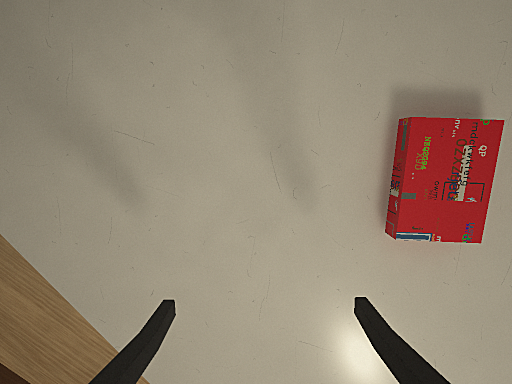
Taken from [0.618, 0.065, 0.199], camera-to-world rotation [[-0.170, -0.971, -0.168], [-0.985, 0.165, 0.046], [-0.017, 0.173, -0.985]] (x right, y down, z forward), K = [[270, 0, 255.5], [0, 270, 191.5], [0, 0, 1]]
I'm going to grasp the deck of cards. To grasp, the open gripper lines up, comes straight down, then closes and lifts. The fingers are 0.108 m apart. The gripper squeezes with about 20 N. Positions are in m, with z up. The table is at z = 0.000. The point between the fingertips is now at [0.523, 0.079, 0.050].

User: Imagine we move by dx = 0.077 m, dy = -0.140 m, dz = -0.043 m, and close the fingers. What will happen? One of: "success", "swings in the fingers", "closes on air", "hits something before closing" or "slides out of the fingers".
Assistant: success
